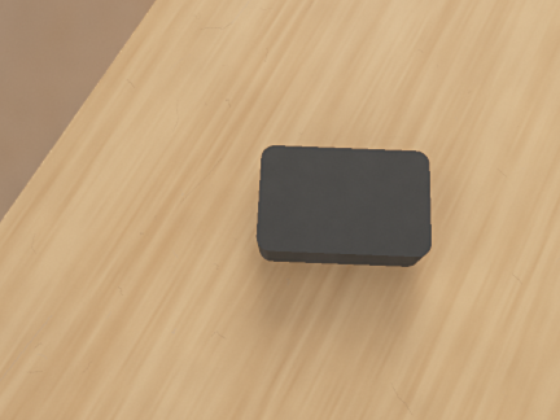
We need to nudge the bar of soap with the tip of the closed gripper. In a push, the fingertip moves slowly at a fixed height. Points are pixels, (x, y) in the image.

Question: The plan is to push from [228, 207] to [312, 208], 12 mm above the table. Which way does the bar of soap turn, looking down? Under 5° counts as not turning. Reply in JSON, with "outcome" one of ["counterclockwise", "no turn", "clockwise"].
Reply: {"outcome": "no turn"}
